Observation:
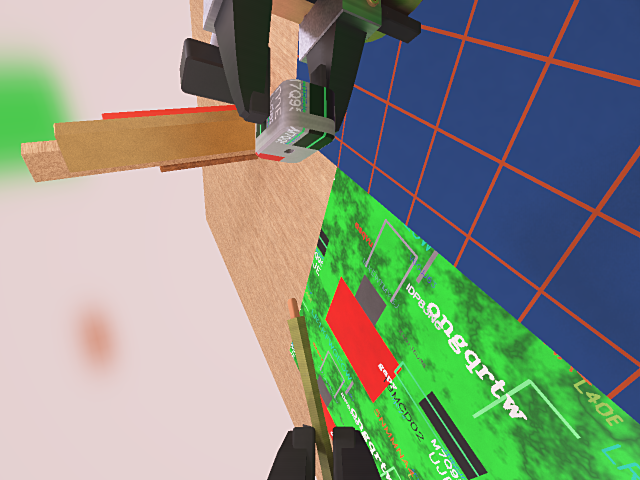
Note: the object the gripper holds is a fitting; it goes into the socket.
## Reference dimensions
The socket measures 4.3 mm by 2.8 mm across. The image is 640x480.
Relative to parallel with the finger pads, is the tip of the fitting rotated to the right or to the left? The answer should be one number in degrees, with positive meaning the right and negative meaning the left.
-13
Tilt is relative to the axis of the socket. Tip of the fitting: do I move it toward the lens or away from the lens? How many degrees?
Toward the lens, 9°
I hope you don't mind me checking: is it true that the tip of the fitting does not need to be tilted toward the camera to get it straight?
No
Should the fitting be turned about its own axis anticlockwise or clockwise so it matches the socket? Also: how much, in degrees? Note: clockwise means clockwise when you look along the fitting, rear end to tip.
Can't tell exactly from this view: somewhere between 22° clockwise and 21° anticlockwise. I'd look again from closer, or from another side.
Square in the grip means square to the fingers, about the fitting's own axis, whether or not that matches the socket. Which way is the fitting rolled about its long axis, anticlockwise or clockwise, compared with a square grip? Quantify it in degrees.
Hard to tell from this view: probably between 42° clockwise and 1° anticlockwise. A closer look or another angle would help.
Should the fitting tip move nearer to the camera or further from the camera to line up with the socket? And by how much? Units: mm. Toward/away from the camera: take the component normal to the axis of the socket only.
1.2 mm further
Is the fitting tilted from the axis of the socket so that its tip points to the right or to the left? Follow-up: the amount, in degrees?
12° left
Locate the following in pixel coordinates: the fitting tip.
[291, 298]
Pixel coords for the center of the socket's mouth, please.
[289, 151]
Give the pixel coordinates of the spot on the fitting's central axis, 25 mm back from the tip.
[307, 374]
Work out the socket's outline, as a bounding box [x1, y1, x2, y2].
[284, 149, 294, 153]
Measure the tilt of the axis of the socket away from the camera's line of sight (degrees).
70
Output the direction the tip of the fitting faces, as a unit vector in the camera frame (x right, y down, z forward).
[-0.23, -0.95, 0.22]
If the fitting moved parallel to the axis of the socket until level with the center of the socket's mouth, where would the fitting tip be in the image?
[291, 150]
